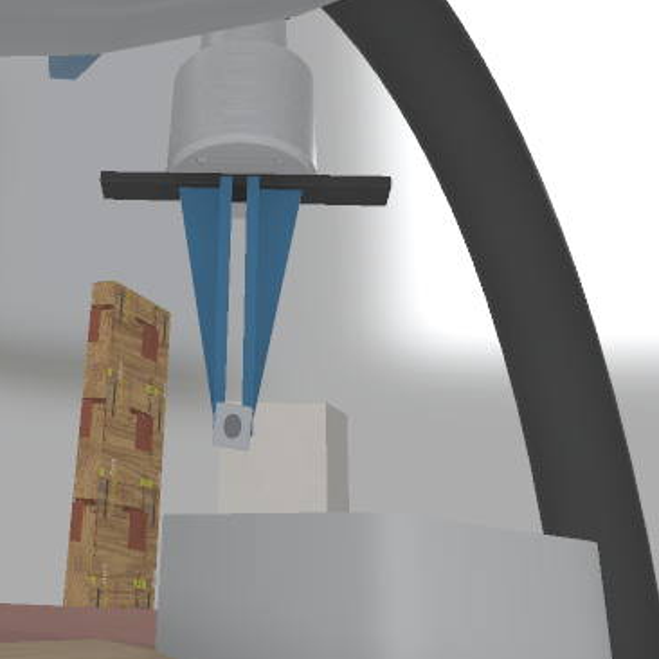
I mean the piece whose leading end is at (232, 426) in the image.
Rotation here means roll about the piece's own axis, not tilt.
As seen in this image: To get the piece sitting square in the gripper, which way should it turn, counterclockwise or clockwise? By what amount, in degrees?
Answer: counterclockwise, 4°
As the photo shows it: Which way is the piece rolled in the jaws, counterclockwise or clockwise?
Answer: clockwise
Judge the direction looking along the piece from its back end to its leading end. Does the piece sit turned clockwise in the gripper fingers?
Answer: no
